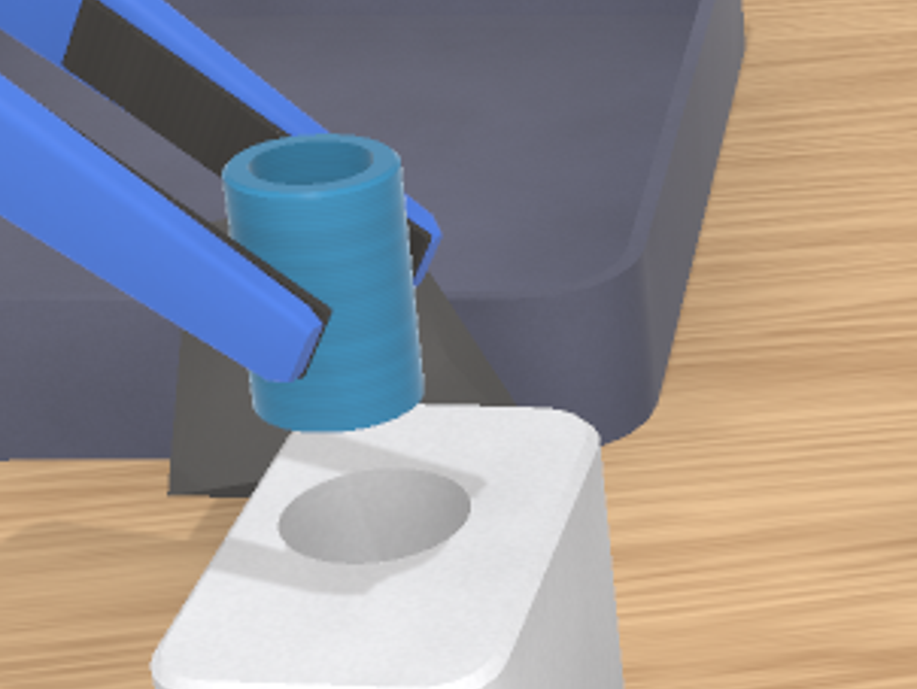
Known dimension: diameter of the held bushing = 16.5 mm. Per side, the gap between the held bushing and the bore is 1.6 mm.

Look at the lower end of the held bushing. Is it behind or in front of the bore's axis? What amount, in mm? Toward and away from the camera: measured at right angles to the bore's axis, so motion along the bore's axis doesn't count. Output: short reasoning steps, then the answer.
Lower end at [339, 396], bore at [375, 514]
Gap along the axis ≈ 17.9 mm
Pushed straight in, it lands at [362, 550]
Its miss has a component of 33.5 px toward the viewer
Scale that way ≈ 4.8 px/mm
Offset = 33.5 / 4.8 = 7.0 mm
Answer: 7.0 mm in front
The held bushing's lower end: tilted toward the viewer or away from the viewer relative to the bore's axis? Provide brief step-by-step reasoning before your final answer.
Lower end at [339, 396]
20 mm back along its center line: [316, 207]
If it were straight, that would be at [311, 210]
The difference has a component of 3.1 px away from the viewer
At about 4.19 px/mm, that's 3.1 / 4.19 = 0.7 mm
Its tail end leans asin(0.7 / 20) = 2° that way, so its lower end points toward the viewer
Answer: Toward
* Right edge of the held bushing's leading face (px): [424, 387]
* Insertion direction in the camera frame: [0.00, 0.86, 0.51]
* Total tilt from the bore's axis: 3°
